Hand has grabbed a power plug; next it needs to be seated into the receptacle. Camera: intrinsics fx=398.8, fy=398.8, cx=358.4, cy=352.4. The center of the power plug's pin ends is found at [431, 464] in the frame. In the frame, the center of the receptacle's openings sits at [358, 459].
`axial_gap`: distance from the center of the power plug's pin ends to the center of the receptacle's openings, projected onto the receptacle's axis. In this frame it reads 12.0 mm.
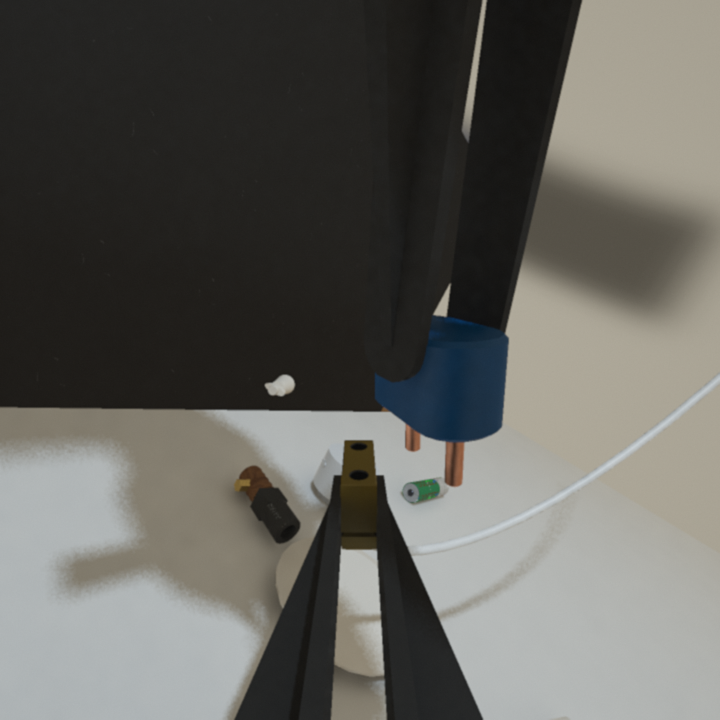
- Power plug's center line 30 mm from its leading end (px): [434, 356]
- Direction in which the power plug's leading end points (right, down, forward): [0.02, 0.97, 0.26]
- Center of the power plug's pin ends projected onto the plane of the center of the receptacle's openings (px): [429, 504]
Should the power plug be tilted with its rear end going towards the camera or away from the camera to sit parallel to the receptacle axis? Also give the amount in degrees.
Away, 1 deg
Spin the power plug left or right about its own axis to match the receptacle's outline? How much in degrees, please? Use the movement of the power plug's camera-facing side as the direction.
Left, 24 deg
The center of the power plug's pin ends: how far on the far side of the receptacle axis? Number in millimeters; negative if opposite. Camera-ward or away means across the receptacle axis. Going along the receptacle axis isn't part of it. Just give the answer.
-23
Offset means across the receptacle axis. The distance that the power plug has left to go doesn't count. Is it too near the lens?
Yes
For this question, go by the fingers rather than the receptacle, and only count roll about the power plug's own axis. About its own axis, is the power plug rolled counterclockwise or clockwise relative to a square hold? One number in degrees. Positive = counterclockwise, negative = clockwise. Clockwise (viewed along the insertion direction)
-16
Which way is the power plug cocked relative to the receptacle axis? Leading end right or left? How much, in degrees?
Right, 1 deg
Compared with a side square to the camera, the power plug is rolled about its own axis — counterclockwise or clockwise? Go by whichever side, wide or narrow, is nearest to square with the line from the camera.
Counterclockwise
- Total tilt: 2 deg
